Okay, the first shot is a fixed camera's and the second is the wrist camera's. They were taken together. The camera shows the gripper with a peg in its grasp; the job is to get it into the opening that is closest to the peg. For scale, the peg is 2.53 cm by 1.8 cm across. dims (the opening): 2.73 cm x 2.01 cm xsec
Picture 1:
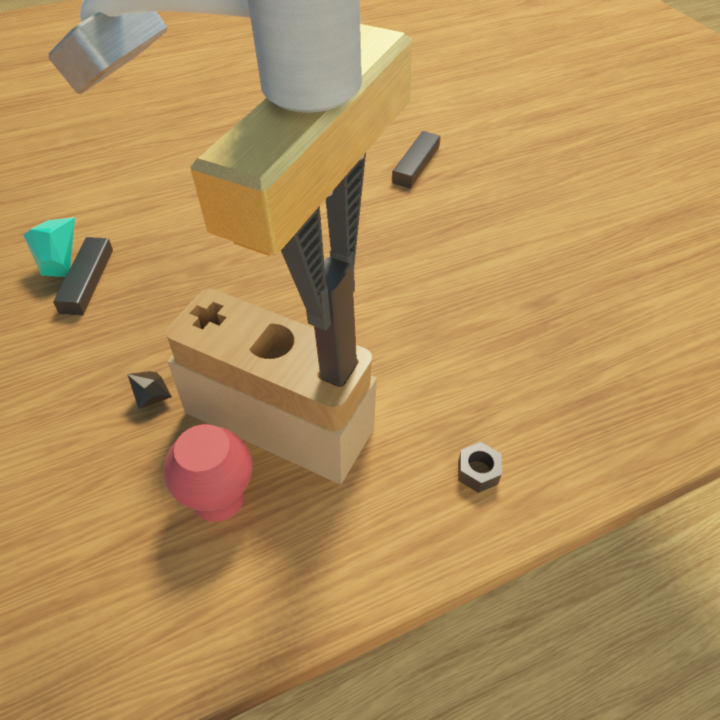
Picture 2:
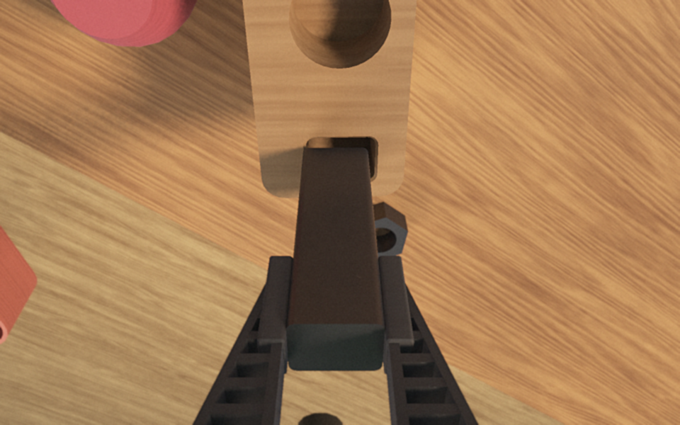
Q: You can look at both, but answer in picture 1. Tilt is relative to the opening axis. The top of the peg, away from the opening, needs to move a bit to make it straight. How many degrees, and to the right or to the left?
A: 2° to the right
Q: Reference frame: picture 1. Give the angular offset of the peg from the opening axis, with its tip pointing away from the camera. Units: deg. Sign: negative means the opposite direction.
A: 0
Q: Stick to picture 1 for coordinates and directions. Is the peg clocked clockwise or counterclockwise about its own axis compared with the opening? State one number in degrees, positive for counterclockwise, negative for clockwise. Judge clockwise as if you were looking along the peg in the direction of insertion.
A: -1
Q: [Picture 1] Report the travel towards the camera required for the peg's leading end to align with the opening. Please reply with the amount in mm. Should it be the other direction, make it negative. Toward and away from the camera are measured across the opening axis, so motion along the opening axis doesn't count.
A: -3
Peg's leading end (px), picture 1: (338, 369)
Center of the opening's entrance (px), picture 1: (338, 368)
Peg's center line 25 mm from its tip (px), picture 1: (336, 346)
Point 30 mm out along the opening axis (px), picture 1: (337, 340)
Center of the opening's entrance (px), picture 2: (341, 160)
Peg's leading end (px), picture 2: (335, 167)
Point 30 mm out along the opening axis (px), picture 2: (343, 205)
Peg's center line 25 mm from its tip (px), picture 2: (335, 203)
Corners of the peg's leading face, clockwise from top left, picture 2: (302, 147), (368, 147), (366, 186), (304, 186)
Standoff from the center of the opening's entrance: 2 mm
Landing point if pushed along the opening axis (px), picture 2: (335, 164)
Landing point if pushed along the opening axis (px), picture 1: (338, 371)
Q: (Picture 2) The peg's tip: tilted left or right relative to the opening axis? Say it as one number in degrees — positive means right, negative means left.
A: 1
